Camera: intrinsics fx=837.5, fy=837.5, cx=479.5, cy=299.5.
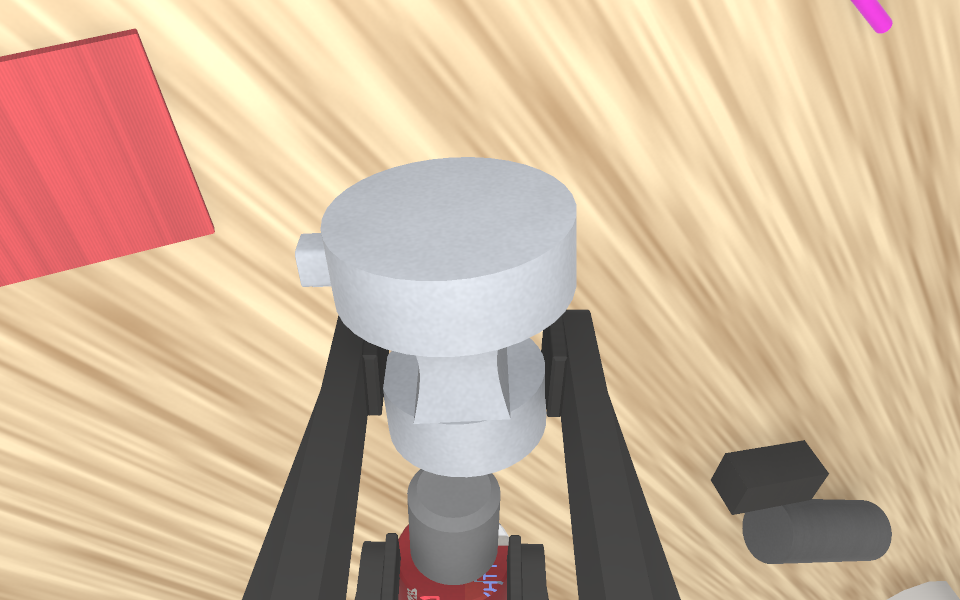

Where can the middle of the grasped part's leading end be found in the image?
[467, 420]

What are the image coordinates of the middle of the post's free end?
[453, 487]

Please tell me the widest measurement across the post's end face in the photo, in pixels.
74 px

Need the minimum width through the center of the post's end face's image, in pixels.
59 px

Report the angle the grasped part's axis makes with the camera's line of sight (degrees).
48 degrees

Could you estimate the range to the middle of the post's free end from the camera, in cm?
17.5 cm

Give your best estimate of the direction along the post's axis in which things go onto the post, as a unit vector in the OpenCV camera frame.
[-0.02, 0.78, 0.63]

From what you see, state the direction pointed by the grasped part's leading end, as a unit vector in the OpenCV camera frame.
[0.06, 0.82, 0.56]

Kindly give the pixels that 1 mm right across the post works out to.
4.9

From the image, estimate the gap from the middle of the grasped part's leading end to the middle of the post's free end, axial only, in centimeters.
2.54 cm

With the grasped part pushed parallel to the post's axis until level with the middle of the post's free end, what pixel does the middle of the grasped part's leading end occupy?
[466, 508]

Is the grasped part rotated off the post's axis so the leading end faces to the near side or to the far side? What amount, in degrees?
Near side, 5 degrees

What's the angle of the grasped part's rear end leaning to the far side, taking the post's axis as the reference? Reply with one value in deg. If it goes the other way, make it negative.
5

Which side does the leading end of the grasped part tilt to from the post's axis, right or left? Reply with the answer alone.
Right

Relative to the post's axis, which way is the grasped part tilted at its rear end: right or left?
Left

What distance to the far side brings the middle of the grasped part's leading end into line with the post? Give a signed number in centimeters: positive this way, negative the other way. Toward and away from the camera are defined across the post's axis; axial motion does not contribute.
0.53
